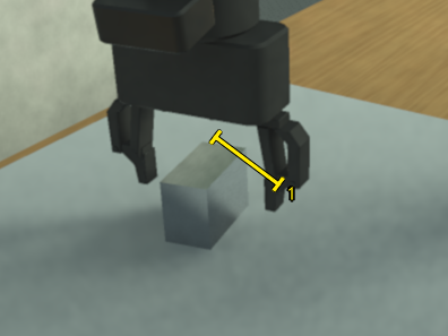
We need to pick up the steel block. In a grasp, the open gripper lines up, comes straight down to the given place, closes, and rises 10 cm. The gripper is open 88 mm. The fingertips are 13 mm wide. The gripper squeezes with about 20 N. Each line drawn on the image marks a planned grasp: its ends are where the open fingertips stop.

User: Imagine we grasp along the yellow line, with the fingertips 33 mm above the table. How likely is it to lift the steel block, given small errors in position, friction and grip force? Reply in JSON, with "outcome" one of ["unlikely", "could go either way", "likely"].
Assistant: {"outcome": "unlikely"}
